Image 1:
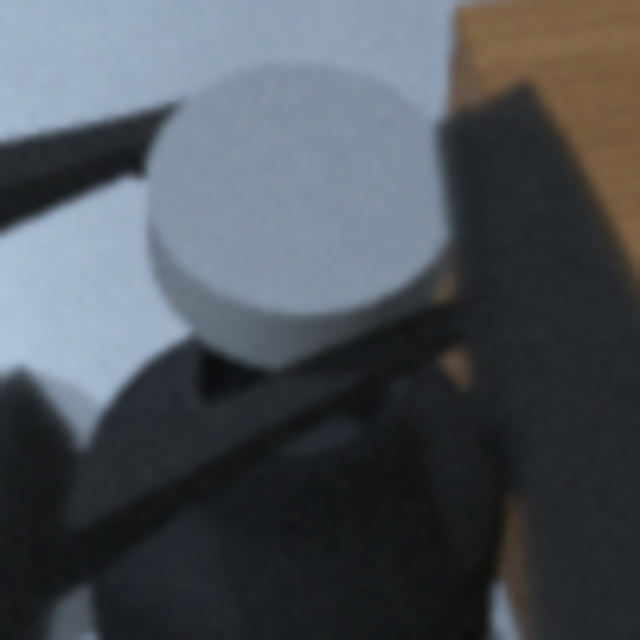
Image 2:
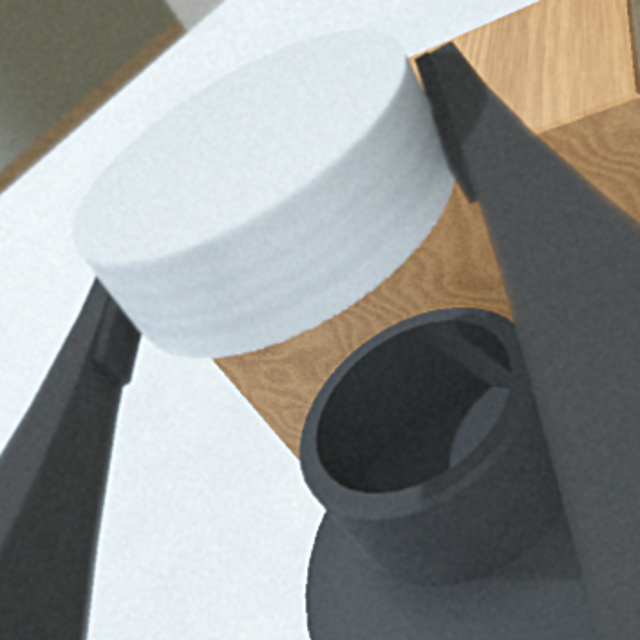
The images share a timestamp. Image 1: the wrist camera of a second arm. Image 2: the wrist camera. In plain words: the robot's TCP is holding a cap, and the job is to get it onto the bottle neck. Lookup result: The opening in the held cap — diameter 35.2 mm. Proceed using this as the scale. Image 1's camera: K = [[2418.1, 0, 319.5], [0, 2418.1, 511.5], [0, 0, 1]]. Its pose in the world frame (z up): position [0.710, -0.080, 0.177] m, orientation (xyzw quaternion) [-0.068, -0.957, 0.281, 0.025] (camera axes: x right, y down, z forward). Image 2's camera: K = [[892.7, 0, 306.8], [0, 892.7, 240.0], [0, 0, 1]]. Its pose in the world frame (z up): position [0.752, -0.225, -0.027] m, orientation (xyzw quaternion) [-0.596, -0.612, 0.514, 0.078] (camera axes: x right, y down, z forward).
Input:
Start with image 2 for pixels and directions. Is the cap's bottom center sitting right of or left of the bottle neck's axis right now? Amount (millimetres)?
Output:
0.6 mm right
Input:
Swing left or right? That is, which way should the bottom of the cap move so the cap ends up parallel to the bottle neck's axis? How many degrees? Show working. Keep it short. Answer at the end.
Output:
Bottom at (290, 229)
10 mm back along its center line: (246, 158)
If it were straight, that would be at (241, 161)
The difference has a component of 5.7 px right
At about 9.36 px/mm, that's 5.7 / 9.36 = 0.6 mm
Its back end leans asin(0.6 / 10) = 3° that way, so its bottom points left
Final answer: 3° right
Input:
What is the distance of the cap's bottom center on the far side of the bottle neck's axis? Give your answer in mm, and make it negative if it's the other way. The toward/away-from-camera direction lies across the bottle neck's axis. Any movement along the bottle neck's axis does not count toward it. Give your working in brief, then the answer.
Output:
Image 2: bottom at (290, 229), bottle neck at (409, 400)
Image 1: bottom at (298, 244), bottle neck at (293, 374)
Let g be the gap along the axis, d the offset away from image 2's camera, and s the offset to the right in image 2
s ≈ 0.6 mm
In image 2 it looks 22.8 mm out along the axis: 0.77 g + 0.63 d = 22.8
In image 1 it looks 0.7 mm across the axis (right is positive): 0.7 d + 0.72 s = 0.7
Solving: g = 29.3 mm, d = 0.4 mm
Final answer: 0.4
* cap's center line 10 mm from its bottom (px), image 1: (301, 198)
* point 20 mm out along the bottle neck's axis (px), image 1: (293, 287)
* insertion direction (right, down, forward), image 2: [0.52, 0.72, 0.46]
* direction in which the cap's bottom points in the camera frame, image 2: [0.46, 0.75, 0.48]
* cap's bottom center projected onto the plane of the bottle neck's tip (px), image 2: (411, 396)
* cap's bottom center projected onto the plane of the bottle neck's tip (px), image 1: (298, 375)
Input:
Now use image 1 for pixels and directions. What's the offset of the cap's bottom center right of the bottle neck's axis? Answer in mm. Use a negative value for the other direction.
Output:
0.7
